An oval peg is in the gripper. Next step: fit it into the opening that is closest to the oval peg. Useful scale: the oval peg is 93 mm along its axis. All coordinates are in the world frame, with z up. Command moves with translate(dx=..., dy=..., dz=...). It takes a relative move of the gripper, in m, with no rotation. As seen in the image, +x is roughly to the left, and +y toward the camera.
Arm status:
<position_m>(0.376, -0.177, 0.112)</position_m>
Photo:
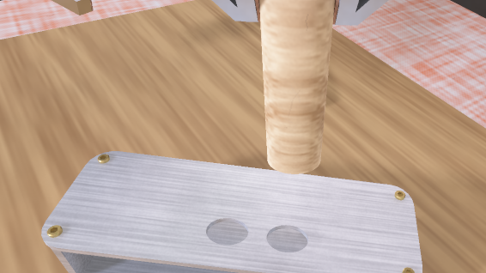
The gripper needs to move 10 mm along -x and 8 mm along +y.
translate(dx=-0.010, dy=0.008, dz=0.000)
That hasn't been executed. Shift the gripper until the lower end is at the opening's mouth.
translate(dx=0.000, dy=-0.001, dz=-0.042)
